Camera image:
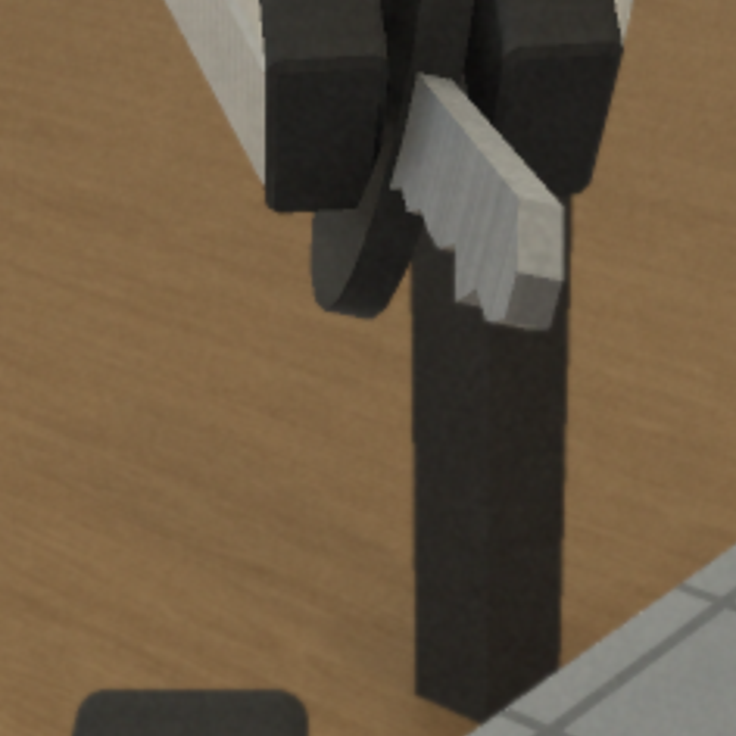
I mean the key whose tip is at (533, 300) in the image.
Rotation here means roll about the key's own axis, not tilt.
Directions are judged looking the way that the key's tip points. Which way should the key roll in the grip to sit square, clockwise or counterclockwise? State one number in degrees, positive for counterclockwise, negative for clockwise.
-15
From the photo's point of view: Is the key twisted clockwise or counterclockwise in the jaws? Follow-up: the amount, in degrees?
Clockwise, 15°
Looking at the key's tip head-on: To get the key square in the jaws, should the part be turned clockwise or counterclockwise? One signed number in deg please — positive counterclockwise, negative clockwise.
15
